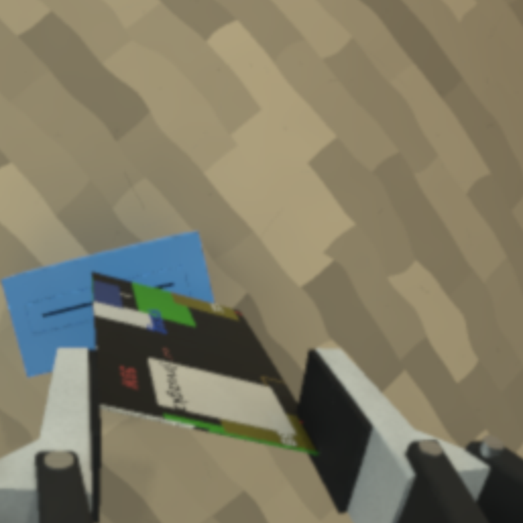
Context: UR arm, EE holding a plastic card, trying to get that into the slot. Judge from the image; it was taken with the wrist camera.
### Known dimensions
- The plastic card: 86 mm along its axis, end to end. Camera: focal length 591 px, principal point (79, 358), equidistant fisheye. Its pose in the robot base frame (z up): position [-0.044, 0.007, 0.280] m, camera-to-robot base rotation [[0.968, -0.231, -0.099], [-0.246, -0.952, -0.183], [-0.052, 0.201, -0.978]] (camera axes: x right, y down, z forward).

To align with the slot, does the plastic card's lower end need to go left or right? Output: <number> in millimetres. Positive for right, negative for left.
-20.6
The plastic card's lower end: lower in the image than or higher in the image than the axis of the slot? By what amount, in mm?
6.6 mm higher
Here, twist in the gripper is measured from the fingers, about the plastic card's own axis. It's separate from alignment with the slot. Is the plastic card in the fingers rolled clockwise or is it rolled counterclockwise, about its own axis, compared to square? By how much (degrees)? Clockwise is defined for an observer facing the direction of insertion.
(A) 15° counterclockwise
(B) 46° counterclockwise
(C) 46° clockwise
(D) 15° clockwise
D
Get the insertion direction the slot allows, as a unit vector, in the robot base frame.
[0.00, 0.00, -1.00]
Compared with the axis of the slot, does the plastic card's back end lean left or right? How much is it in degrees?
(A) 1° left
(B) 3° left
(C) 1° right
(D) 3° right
D
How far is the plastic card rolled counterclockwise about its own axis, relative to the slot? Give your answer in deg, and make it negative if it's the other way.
-29
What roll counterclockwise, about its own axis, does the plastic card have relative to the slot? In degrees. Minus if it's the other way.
-29
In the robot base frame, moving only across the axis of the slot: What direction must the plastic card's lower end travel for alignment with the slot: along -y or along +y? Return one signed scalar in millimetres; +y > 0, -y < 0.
-1.3
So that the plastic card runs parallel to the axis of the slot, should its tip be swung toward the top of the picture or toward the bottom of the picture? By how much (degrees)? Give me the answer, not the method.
15° down
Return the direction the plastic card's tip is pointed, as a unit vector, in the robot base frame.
[0.01, 0.26, -0.96]
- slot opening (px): (107, 299)
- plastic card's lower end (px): (167, 292)
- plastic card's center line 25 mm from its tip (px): (179, 320)
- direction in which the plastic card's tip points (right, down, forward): [0.00, -0.45, 0.89]
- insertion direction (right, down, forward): [0.05, -0.20, 0.98]
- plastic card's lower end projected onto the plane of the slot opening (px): (159, 284)
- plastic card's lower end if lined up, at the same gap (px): (107, 310)
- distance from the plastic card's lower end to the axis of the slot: 21.7 mm
